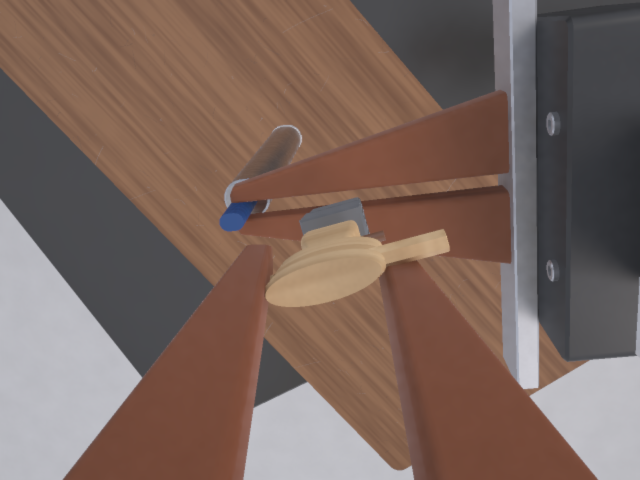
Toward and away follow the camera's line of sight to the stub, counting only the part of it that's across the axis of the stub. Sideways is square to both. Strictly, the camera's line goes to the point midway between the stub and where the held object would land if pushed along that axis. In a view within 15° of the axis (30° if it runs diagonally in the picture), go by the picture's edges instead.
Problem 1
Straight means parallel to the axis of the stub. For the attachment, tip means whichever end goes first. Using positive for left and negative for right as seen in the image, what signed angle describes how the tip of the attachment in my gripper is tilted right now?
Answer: -4.4°
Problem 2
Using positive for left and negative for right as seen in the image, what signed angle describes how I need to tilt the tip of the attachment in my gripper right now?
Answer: 4.4°
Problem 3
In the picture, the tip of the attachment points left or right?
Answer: right
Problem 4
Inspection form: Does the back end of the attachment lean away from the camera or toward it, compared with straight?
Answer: The back end leans 10.8° toward the camera.
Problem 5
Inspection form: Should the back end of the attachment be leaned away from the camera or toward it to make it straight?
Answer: The back end should be leaned 10.8° away from the camera.
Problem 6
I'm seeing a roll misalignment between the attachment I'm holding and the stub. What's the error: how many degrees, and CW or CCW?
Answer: 9.0° CCW
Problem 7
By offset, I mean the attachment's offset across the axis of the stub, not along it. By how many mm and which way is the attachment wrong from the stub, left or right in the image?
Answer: 25.4 mm right
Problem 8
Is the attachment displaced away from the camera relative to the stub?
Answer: No
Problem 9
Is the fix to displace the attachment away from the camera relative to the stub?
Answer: Yes
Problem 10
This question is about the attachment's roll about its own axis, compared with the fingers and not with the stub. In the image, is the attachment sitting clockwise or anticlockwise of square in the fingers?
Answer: anticlockwise
